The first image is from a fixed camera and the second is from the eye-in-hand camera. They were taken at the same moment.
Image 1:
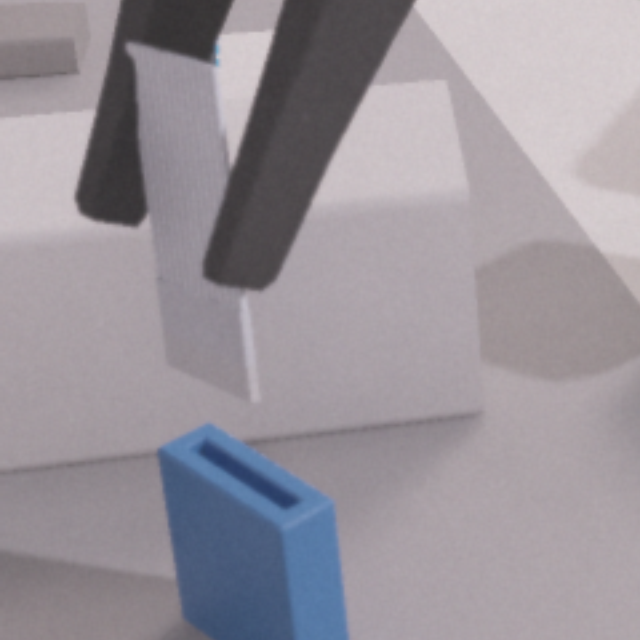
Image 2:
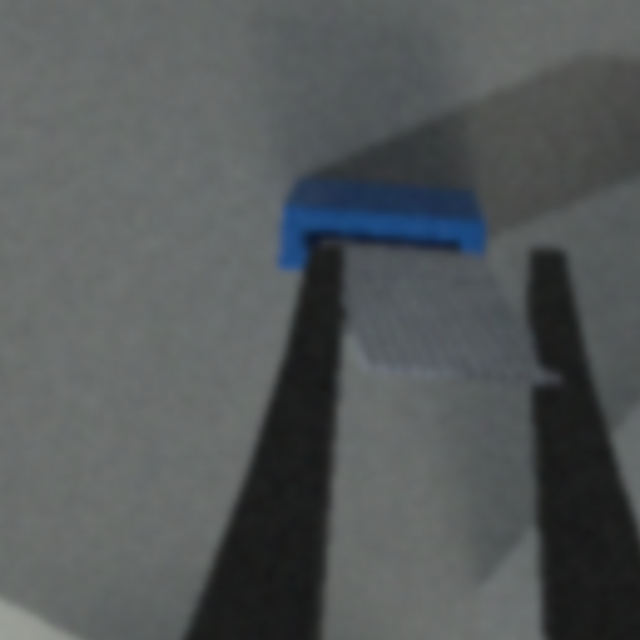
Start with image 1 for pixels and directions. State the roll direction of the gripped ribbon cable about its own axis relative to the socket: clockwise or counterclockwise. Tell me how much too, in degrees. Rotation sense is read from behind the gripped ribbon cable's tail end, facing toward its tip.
Clockwise, 2°
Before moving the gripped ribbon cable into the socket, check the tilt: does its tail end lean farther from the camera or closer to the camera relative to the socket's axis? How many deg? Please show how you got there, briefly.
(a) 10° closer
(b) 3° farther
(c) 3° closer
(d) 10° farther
If it were straight, the gripped ribbon cable would be seen about 58° from end-on
It's seen about 68° from end-on
Its tail end leans 68 - 58 = 10° farther from the camera, so its tip points closer to the camera
=> d
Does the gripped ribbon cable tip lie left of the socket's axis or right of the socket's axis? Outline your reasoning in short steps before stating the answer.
Tip at (212, 382), socket at (243, 472)
Gap along the axis ≈ 11.4 mm
Pushed straight in, it lands at (224, 471)
Its miss has a component of 18.7 px left
Scale that way ≈ 9.72 px/mm
Offset = 18.7 / 9.72 = 1.9 mm
=> Left
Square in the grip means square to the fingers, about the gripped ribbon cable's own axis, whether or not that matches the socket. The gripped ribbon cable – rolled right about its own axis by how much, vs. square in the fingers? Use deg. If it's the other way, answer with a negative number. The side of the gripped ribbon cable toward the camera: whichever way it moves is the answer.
-7
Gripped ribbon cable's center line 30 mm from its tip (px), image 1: (178, 108)
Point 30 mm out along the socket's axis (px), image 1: (211, 228)
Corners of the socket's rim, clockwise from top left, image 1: (188, 445), (203, 437), (301, 499), (285, 508)
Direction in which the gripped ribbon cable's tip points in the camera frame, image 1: [0.03, 0.95, 0.30]
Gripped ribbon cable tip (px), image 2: (400, 252)
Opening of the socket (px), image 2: (382, 244)
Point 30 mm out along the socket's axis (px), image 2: (381, 299)
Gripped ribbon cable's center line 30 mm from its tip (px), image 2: (452, 352)
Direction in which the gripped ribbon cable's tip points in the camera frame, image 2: [-0.17, -0.19, 0.97]
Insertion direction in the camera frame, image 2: [-0.03, -0.08, 1.00]
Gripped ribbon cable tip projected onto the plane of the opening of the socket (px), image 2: (399, 234)
